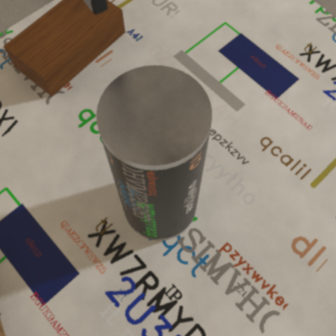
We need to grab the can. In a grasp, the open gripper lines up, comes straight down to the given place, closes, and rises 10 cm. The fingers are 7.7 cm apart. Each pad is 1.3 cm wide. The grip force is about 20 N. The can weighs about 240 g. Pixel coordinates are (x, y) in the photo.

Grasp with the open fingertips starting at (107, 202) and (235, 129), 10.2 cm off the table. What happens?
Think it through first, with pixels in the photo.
Way in: clear.
The fingers overlap it by 3.2 cm from their tips.
Width at the pads: 4.9 cm
Once gripped, the pads press on it about 15° from head-on.
Weight: about 240 g
Center of mass: (158, 169), 1.5 cm horizontally from the middle of where it's gripped
The pads can hold that.
Answer: It's held firmly, and lifts cleanly.
